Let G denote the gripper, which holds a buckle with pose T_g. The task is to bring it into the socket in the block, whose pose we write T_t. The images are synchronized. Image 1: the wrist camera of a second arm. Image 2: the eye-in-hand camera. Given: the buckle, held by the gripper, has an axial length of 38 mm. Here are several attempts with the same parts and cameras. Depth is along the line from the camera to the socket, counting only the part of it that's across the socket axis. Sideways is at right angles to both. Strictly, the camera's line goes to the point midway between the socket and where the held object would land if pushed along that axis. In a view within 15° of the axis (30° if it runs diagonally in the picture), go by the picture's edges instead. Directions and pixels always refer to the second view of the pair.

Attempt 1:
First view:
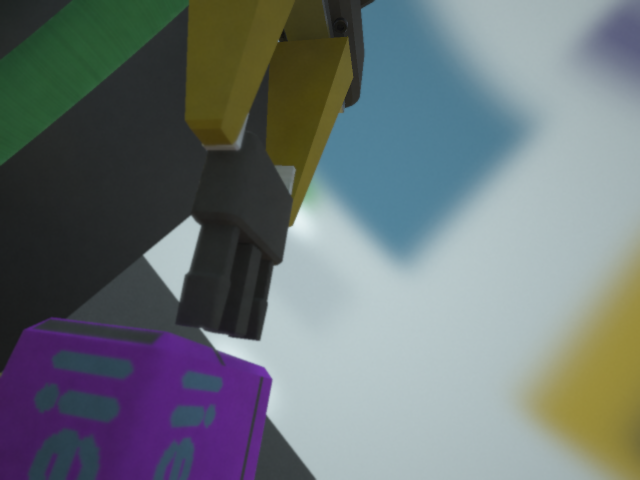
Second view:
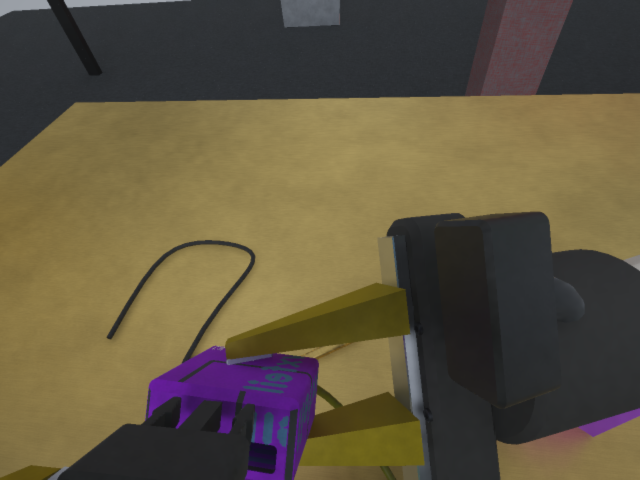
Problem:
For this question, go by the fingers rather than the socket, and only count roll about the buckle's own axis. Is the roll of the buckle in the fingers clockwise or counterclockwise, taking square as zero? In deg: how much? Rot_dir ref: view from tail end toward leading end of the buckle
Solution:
0.0°
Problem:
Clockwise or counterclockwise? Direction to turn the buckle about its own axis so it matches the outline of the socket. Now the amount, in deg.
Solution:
0.5° clockwise
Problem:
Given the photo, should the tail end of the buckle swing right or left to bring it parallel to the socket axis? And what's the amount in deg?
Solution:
4.1° left
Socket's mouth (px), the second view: [230, 452]
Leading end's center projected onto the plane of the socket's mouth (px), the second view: [218, 407]
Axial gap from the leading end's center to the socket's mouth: 0.0037 m

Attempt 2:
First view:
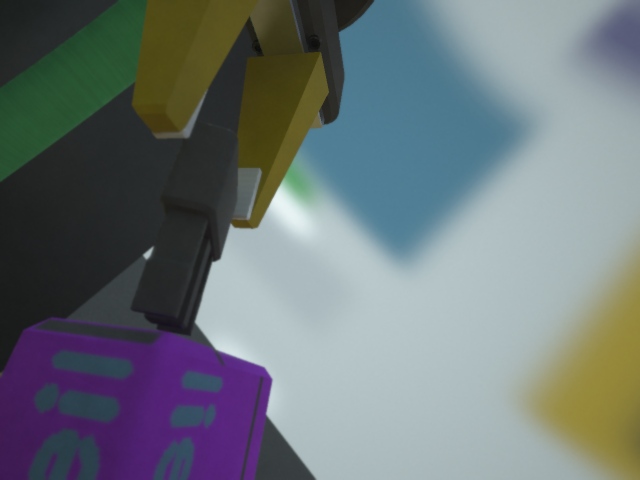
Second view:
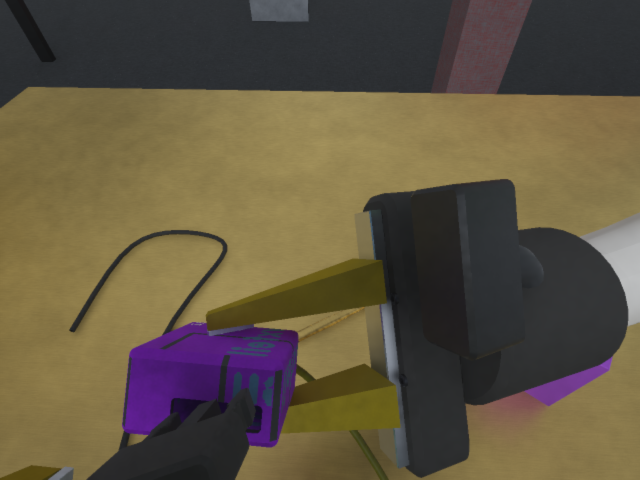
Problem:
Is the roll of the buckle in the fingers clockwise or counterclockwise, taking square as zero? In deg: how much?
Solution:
23.8° counterclockwise
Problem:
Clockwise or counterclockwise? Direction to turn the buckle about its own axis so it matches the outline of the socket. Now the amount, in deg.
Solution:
23.8° clockwise
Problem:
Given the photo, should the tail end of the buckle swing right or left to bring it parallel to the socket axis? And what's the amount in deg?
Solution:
0.0°
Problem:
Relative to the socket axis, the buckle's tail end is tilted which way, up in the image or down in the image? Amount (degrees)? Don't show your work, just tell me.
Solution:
0.0°
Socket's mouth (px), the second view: [215, 415]
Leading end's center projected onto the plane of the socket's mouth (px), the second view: [216, 408]
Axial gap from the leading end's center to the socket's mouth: 0.0034 m

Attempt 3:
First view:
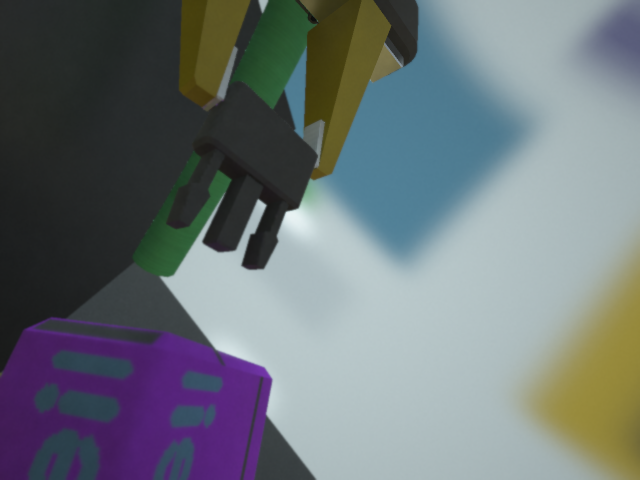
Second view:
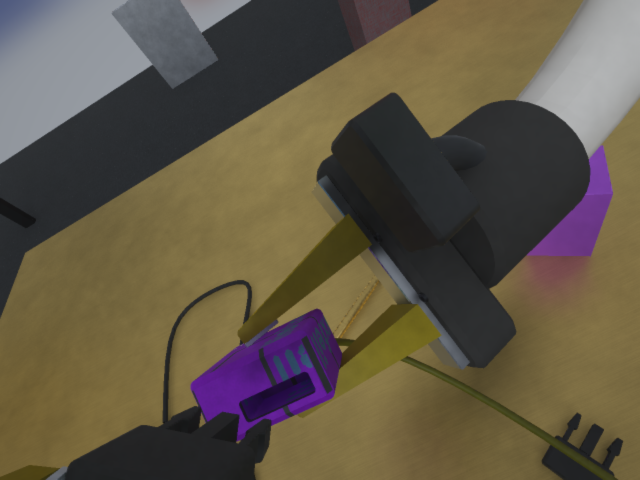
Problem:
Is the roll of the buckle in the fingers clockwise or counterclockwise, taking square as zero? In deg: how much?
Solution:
0.8° clockwise
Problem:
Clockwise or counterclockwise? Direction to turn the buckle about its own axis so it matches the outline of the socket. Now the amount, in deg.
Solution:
30.7° counterclockwise
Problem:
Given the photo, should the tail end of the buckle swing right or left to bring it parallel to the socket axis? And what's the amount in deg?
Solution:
4.3° right
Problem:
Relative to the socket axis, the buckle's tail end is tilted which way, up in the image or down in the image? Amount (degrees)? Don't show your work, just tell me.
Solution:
7.6° up
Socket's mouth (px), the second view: [276, 397]
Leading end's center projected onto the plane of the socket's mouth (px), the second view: [255, 392]
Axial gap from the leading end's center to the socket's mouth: 0.0227 m
